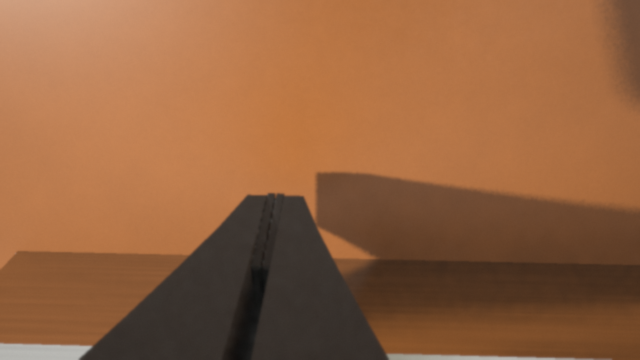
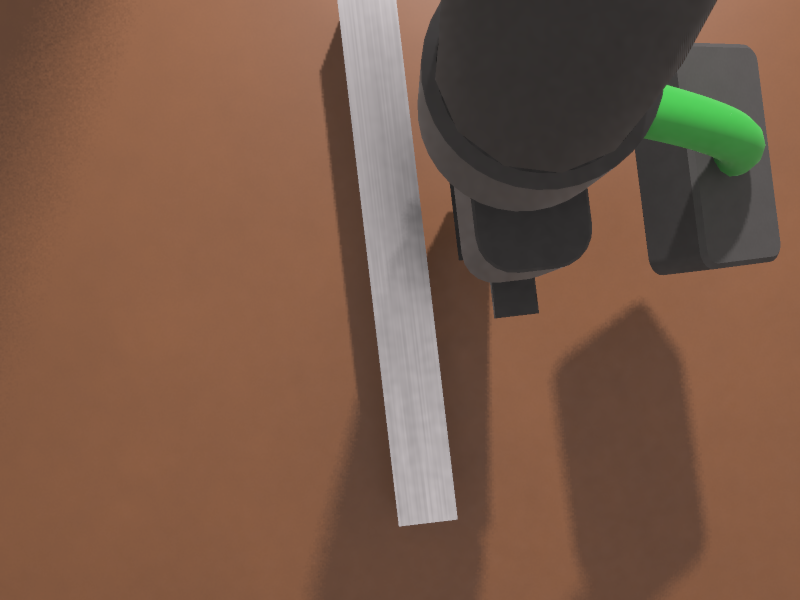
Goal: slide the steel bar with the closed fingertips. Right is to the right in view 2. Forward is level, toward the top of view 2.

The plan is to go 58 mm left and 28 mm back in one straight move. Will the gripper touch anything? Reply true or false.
true
